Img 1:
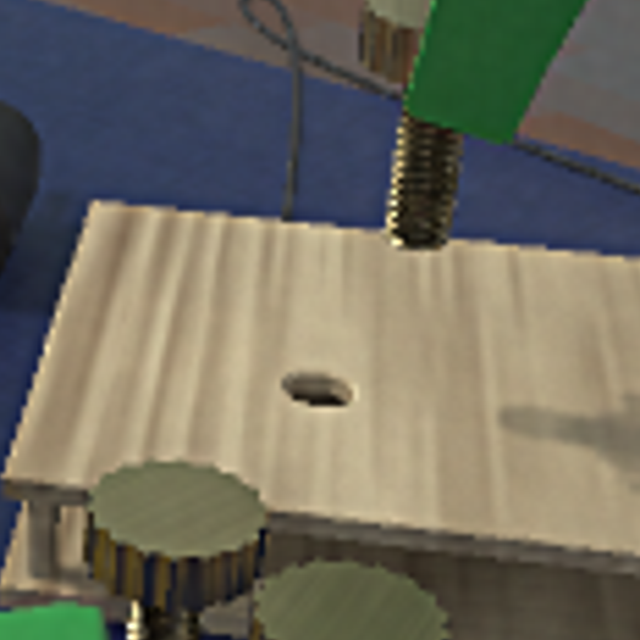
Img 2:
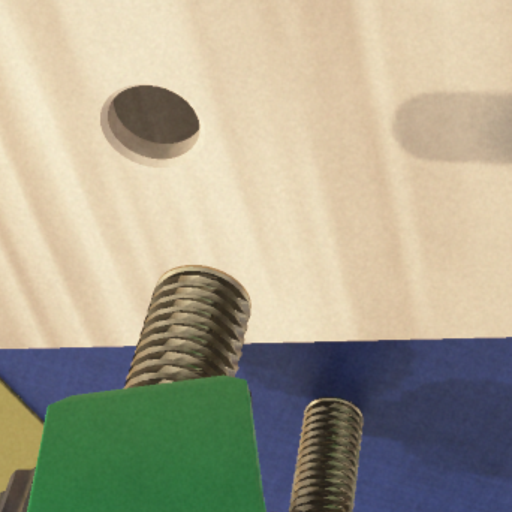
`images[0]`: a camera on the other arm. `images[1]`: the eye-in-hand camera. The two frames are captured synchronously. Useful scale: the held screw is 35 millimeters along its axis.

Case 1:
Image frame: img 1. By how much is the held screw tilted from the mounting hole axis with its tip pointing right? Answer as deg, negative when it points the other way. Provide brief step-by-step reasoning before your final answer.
Tip at (416, 238)
10 mm back along its center line: (425, 176)
If it were straight, that would be at (426, 176)
The difference has a component of 1.2 px left
At about 6.87 px/mm, that's 1.2 / 6.87 = 0.2 mm
Its tail end leans asin(0.2 / 10) = 1° that way, so its tip points right
Answer: 1
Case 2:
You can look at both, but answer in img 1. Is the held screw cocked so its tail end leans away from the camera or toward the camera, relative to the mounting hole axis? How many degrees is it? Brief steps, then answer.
If it were straight, the held screw would be seen about 66° from end-on
It's seen about 66° from end-on
Its tail end leans 66 - 66 = 0°
Answer: 0°
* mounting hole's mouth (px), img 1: (320, 387)
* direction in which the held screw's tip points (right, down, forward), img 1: [-0.03, 0.84, 0.54]
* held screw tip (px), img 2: (203, 297)
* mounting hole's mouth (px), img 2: (152, 127)
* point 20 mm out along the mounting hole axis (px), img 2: (111, 246)
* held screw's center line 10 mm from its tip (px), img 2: (182, 376)
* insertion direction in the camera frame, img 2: [0.19, -0.66, 0.72]
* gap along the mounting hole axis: 27.2 mm
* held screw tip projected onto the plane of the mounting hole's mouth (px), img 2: (247, 124)
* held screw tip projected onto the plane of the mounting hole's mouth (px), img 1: (391, 397)
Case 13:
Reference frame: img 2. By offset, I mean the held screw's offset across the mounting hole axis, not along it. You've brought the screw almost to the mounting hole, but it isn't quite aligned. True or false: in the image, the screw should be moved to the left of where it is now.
True
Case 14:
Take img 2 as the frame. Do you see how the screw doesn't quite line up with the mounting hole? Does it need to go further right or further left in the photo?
It needs to go further left.
